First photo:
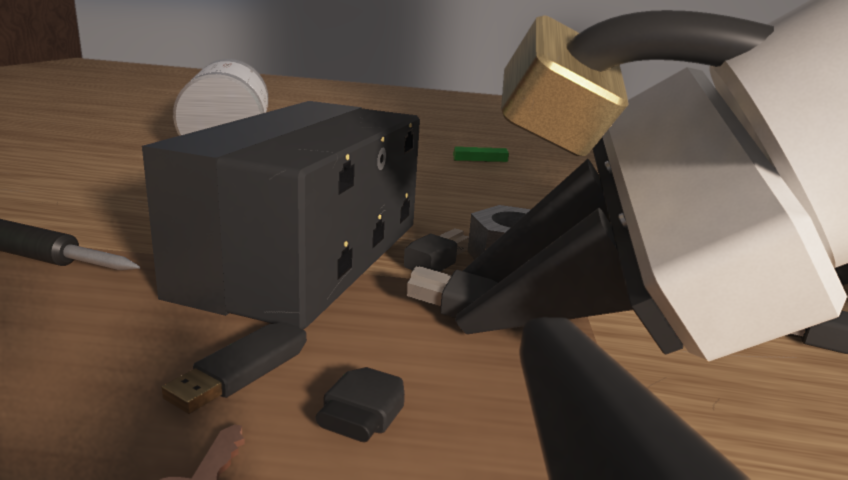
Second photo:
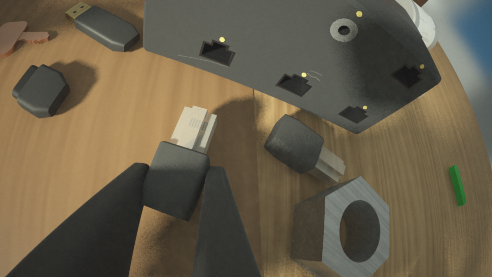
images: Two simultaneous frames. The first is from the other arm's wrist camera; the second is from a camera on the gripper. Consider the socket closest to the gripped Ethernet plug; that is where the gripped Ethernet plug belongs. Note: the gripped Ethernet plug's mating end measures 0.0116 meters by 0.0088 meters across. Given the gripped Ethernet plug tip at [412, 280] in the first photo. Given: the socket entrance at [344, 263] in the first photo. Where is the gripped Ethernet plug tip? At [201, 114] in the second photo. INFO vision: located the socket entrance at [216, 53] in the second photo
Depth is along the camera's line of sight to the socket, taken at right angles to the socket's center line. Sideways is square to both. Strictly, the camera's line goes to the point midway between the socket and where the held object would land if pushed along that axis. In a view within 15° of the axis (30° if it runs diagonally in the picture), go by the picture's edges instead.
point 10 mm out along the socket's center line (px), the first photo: [367, 268]
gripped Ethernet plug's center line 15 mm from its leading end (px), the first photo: [448, 291]
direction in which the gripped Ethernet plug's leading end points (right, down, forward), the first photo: [-0.92, -0.25, 0.29]
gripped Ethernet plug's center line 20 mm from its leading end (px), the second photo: [181, 167]
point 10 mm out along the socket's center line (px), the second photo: [209, 70]
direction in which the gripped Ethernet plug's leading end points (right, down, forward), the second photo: [0.25, -0.87, 0.42]
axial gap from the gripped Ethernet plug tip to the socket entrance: 28.2 mm
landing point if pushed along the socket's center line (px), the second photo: [221, 60]
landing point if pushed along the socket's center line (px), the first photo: [347, 267]

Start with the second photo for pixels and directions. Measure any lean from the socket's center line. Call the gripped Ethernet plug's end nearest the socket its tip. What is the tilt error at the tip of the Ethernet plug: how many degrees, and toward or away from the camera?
4° toward the camera

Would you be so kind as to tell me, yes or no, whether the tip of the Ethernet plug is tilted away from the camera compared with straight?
No

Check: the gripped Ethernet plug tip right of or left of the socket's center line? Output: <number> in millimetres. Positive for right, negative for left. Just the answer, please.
2.8

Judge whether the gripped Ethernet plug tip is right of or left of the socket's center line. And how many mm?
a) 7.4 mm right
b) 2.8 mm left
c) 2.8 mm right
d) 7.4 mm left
c

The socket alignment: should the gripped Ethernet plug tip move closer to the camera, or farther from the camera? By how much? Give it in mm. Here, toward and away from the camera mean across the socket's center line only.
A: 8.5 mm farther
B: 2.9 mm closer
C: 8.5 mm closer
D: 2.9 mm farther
B

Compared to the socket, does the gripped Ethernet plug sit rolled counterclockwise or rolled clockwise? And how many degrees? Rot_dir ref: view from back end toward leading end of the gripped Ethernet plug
13° counterclockwise

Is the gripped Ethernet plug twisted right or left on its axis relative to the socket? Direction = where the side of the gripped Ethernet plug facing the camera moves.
left

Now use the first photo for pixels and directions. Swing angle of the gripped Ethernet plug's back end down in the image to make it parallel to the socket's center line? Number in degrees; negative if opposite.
-5

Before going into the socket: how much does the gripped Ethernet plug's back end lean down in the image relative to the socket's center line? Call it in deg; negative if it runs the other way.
5

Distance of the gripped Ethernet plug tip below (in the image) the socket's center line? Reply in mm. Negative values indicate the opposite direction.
1.4

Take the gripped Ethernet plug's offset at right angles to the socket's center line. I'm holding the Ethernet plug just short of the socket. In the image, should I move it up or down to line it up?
up
